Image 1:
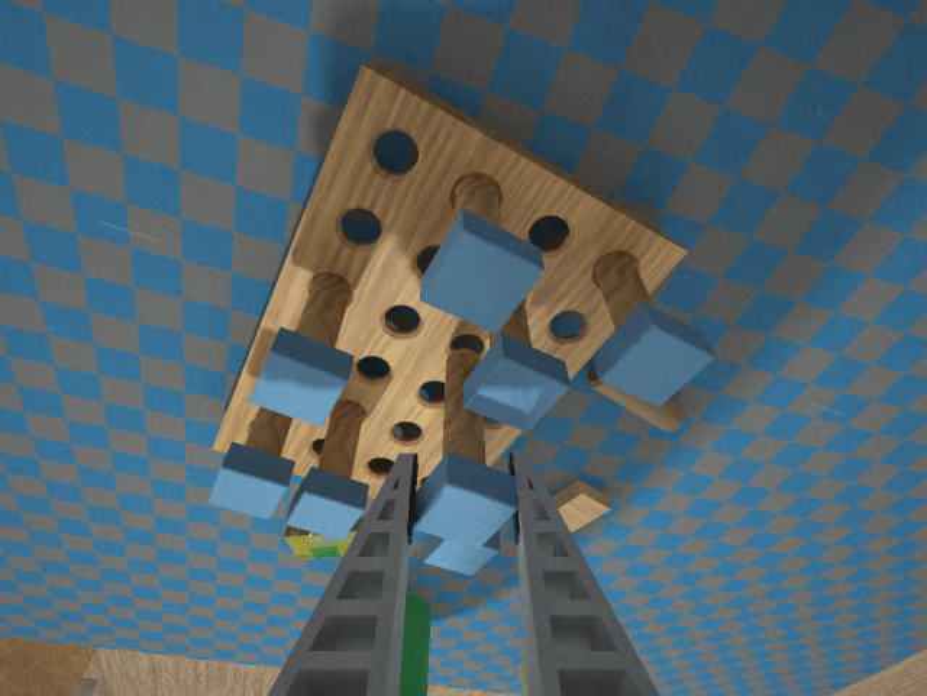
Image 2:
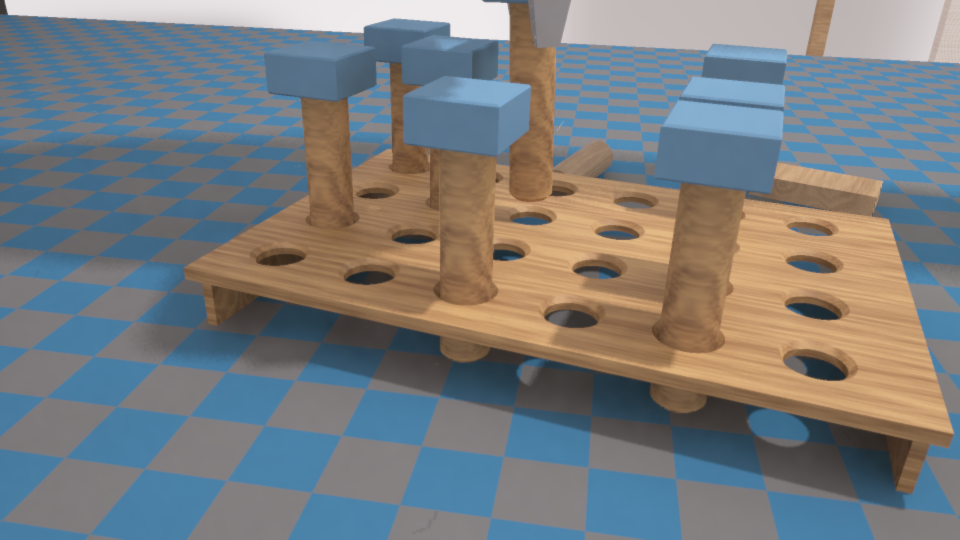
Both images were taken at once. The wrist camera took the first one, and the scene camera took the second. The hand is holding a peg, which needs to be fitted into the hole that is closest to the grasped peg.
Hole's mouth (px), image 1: (467, 350)
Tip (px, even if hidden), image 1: (463, 360)
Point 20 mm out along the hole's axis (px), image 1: (467, 386)
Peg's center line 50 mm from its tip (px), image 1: (463, 466)
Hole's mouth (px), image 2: (530, 215)
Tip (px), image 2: (530, 195)
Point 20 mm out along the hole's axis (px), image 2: (534, 152)
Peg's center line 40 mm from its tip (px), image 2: (532, 61)
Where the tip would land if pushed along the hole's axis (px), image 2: (529, 217)
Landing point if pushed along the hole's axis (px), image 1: (463, 348)
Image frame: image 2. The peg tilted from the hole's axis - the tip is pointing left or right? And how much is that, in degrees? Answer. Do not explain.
Right, 2°
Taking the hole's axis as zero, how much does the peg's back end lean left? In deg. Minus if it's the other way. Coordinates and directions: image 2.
2
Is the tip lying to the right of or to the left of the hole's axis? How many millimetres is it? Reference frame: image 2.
0 mm
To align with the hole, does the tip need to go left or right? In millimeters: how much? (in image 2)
0 mm
